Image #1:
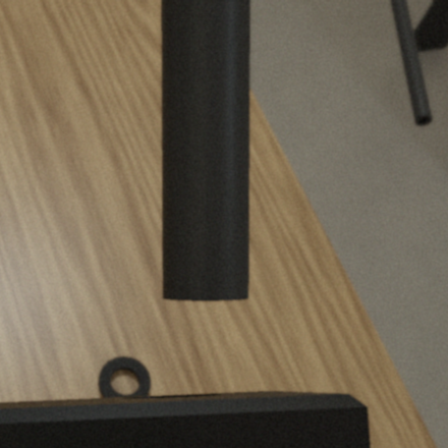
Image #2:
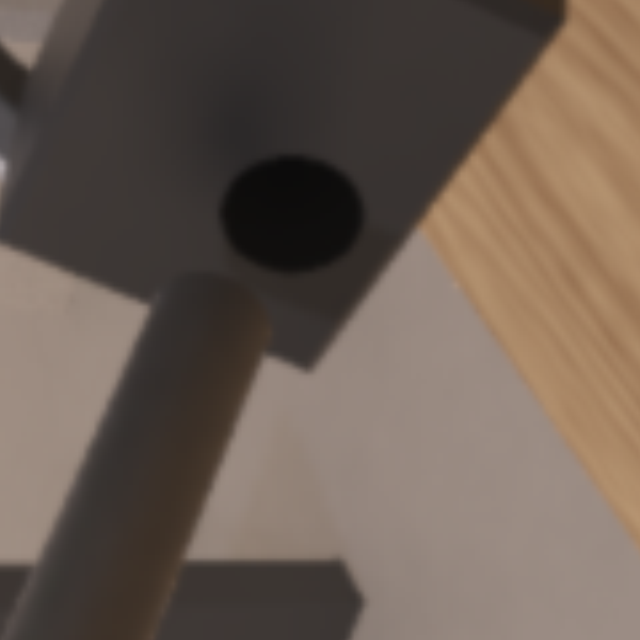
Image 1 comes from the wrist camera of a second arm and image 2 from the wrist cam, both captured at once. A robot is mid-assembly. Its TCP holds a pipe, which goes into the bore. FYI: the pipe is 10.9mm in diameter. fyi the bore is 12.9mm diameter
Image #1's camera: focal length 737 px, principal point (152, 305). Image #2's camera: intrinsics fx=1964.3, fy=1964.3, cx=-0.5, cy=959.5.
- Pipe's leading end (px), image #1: (205, 298)
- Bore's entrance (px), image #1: (172, 396)
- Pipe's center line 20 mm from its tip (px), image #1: (205, 136)
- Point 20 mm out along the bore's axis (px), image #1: (165, 244)
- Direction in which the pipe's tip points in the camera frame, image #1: [0.01, 1.00, 0.07]
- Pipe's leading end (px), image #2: (210, 324)
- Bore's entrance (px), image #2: (291, 216)
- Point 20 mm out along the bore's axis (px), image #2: (271, 377)
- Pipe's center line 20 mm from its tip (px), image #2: (145, 480)
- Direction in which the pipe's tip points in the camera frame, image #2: [0.32, -0.80, 0.50]
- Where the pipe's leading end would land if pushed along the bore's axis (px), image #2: (224, 229)
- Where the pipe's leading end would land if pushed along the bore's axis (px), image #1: (210, 395)
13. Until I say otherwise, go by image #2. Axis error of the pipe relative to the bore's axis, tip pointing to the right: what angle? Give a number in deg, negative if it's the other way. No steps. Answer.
10
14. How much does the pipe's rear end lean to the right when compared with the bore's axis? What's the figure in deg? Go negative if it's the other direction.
-10
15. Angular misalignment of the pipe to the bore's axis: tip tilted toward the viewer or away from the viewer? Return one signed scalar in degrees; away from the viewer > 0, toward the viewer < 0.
3
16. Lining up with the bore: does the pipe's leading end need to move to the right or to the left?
Right
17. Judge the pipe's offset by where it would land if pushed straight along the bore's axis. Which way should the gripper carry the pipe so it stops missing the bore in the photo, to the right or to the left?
It should carry it to the right.
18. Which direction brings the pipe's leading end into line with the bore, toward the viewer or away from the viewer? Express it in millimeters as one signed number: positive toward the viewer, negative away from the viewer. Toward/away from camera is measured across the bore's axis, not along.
2
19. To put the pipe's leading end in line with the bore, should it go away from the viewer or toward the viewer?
Toward
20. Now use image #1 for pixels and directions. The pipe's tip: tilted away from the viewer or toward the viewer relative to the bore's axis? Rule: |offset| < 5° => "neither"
Away
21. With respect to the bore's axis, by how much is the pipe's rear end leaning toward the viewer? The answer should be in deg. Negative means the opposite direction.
10
